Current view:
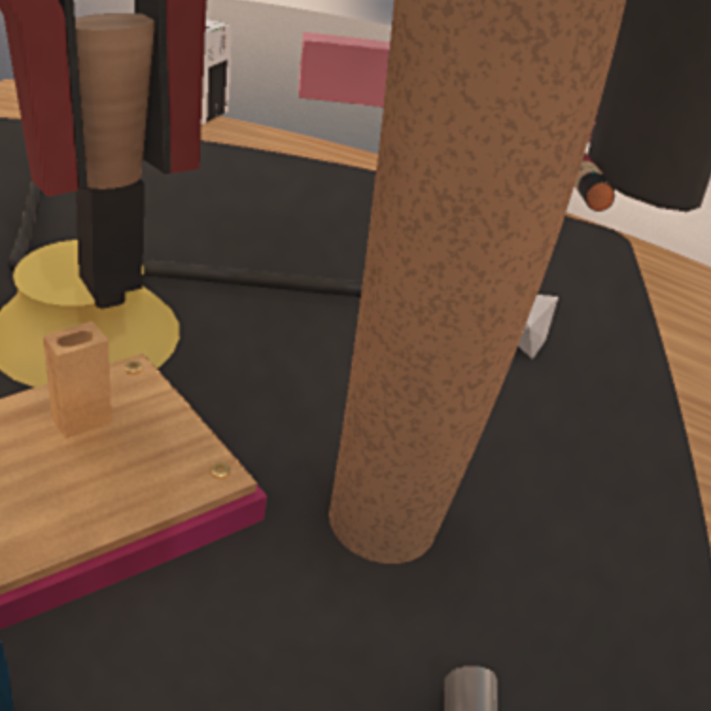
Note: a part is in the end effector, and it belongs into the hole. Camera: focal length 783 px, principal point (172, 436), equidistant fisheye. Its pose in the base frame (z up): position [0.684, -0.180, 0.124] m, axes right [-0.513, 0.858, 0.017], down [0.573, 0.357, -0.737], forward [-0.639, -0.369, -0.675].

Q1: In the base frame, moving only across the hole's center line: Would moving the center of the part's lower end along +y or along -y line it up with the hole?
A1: -y

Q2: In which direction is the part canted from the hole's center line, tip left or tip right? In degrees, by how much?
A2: 1° left

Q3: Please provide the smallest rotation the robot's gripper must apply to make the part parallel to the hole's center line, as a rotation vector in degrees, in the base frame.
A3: [2, -1, 0]

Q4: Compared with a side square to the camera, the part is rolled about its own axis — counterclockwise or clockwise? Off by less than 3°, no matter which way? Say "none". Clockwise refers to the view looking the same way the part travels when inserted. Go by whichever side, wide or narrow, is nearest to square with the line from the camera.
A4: counterclockwise

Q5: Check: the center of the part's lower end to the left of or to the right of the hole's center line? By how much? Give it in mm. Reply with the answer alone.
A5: 7.3 mm right

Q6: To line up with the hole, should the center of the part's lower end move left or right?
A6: left

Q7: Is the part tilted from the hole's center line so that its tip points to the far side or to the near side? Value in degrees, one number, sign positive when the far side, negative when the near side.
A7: 3

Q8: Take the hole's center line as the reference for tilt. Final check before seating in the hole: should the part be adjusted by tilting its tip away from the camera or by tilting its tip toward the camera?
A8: It should be adjusted by tilting its tip 3° toward the camera.

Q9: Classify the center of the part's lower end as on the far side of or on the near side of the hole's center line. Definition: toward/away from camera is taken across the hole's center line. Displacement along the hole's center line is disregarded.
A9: far side

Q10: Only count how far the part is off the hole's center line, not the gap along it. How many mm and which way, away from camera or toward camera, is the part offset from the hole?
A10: 2.7 mm away from the camera.

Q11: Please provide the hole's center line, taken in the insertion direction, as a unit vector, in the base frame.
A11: [0.00, 0.00, -1.00]
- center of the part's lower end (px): (110, 302)
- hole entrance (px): (75, 337)
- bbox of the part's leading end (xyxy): [94, 296, 125, 309]
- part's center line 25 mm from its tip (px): (109, 190)
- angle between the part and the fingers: 8°
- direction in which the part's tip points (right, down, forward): [-0.04, 0.71, 0.70]
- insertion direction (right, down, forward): [-0.02, 0.74, 0.68]
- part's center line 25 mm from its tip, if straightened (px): (106, 188)
